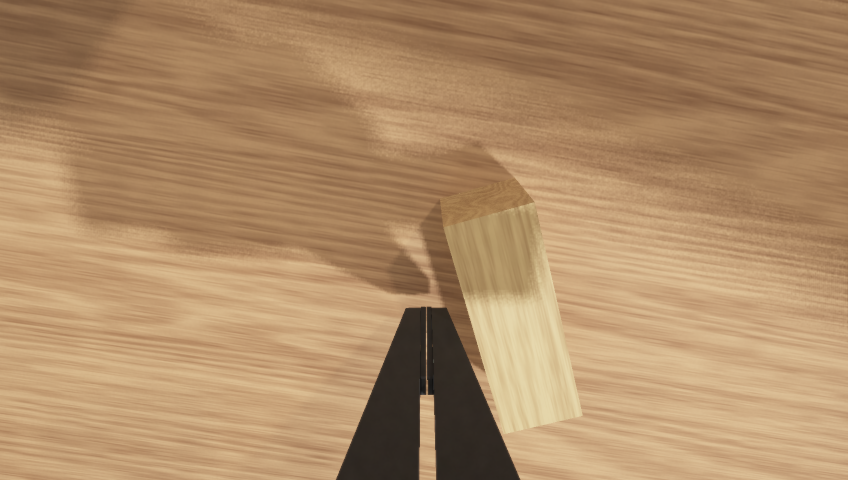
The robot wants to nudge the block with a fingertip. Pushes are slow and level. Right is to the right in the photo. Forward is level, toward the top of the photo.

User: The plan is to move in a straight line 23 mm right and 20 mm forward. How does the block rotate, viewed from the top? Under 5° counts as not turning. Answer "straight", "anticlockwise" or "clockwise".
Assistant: clockwise

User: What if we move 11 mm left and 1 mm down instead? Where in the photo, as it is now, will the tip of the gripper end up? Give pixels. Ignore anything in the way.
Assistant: (389, 312)

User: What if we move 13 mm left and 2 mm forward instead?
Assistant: (382, 305)

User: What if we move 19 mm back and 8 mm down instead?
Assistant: (426, 355)
